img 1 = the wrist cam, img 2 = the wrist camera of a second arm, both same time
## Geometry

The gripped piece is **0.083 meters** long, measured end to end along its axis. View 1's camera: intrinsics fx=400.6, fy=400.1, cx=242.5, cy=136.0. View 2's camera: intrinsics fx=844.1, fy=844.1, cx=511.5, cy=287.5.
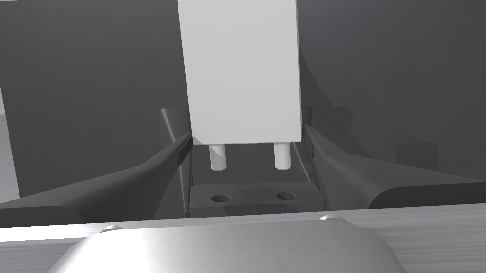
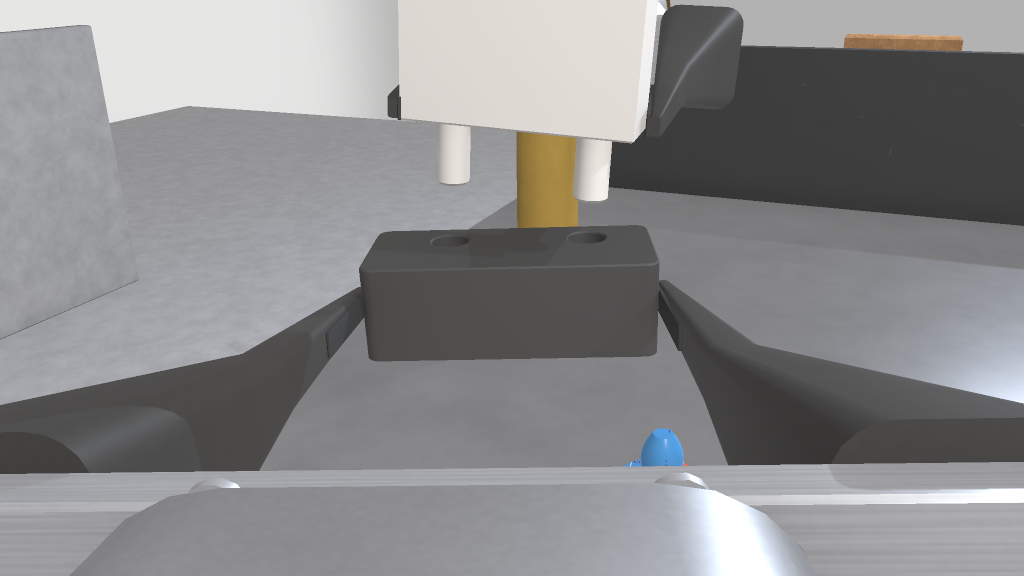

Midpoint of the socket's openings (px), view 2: (518, 238)
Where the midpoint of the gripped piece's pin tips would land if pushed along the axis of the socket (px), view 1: (250, 193)
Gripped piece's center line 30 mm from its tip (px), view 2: (526, 30)
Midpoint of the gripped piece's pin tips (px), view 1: (250, 168)
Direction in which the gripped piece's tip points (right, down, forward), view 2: [-0.04, 0.92, 0.38]
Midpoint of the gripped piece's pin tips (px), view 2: (519, 190)
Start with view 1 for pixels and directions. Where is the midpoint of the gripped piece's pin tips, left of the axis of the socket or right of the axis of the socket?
Left
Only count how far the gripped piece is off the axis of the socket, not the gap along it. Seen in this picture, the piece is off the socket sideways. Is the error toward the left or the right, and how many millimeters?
Toward the left, 1.4 mm
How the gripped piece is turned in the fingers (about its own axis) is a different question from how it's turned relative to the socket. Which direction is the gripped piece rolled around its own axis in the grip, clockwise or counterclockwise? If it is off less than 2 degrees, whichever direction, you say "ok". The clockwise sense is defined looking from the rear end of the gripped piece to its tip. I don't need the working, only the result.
Clockwise
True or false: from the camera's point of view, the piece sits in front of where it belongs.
False
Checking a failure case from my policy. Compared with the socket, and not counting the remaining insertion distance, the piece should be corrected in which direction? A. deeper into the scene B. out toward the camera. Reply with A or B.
B
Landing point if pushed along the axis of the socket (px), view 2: (521, 245)
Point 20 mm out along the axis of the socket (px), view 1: (254, 152)
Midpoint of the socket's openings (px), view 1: (253, 197)
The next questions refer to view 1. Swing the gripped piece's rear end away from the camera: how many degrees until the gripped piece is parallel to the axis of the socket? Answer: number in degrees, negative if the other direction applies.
0
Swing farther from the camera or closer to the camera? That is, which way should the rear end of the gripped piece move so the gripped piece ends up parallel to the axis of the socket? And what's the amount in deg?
0 degrees
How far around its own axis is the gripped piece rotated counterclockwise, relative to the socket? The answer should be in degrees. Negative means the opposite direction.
-15
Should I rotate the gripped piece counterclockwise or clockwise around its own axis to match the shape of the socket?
Counterclockwise
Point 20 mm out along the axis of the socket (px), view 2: (514, 141)
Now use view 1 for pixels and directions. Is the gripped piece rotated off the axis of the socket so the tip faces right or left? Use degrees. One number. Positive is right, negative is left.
4
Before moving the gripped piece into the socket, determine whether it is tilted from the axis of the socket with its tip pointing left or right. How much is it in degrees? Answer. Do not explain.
Right, 4 degrees
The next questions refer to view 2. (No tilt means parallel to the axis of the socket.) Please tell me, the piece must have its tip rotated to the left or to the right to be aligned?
To the right.
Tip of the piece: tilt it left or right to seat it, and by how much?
Right by 4°
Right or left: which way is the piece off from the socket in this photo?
It's off to the right.
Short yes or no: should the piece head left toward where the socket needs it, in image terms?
Yes
